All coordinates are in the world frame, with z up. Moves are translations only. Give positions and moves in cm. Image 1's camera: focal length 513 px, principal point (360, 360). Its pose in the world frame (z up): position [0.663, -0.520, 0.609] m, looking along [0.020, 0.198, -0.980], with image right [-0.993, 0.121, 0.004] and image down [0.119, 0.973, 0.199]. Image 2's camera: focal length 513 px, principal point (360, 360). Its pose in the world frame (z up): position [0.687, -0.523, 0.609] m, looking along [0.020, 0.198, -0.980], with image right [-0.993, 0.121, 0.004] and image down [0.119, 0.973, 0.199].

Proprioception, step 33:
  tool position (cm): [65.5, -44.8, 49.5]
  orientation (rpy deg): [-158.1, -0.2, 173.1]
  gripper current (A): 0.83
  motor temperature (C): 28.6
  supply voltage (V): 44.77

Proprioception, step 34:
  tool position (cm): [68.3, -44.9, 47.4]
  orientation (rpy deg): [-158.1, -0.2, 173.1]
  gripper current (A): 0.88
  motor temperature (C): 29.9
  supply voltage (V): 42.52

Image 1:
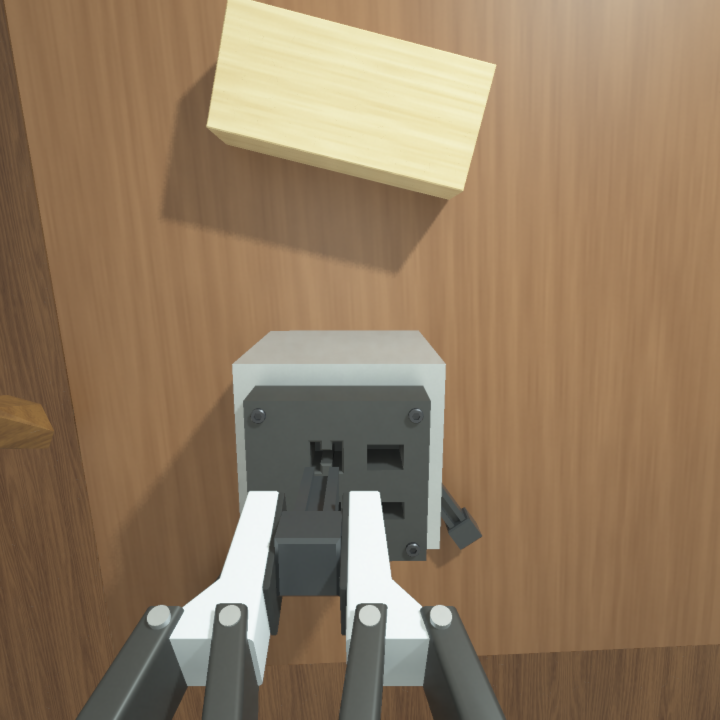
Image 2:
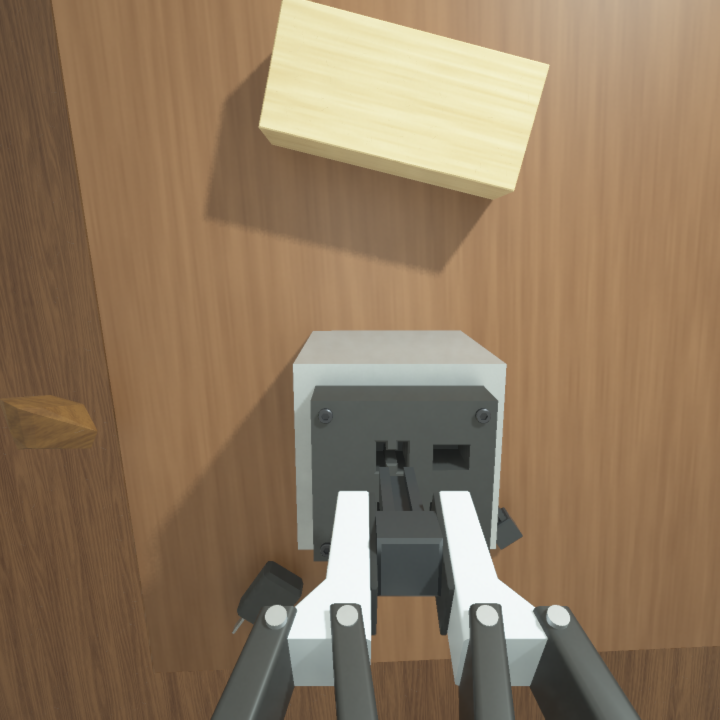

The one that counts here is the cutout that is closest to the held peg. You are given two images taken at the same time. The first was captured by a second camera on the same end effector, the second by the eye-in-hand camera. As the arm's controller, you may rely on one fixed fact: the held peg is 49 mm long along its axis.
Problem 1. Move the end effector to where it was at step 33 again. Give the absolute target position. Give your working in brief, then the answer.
Now at [68.3, -44.9, 47.4]
Move by [-2.8, 0.1, 2.1]
x: 68.3 - 2.8 = 65.5
y: -44.9 + 0.1 = -44.8
z: 47.4 + 2.1 = 49.5
Final answer: [65.5, -44.8, 49.5]
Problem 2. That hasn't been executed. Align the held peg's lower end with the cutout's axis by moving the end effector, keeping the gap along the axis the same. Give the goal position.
[68.3, -44.9, 47.4]
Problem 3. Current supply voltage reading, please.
42.52 V
